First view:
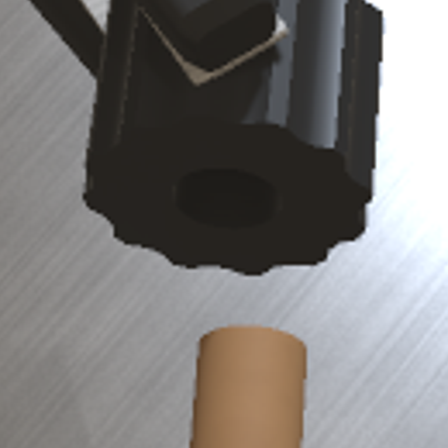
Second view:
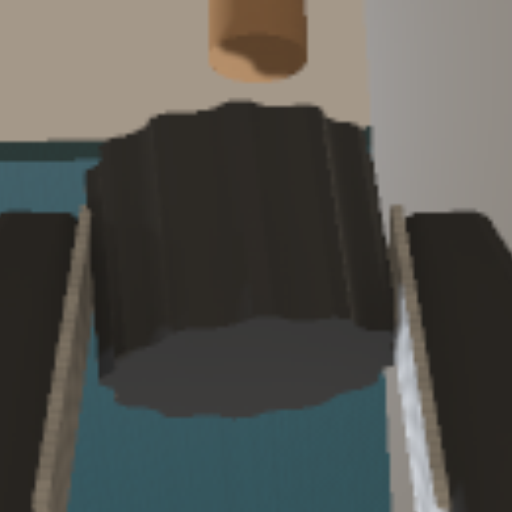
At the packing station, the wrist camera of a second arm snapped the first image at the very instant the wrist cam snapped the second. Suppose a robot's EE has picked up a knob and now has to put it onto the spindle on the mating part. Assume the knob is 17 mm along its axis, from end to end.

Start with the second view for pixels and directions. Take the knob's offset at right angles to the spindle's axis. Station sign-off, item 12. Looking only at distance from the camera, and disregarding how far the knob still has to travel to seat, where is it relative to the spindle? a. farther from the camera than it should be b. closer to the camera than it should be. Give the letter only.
b

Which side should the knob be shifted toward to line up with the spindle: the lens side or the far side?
the far side

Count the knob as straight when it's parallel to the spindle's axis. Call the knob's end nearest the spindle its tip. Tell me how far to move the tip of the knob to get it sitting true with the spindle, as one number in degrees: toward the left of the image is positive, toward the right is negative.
-6°

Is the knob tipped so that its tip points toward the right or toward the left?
Its tip points toward the left.

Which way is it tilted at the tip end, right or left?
left

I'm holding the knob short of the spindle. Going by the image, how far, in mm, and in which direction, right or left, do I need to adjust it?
2 mm, right

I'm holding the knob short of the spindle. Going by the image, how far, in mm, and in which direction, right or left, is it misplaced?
2 mm, left
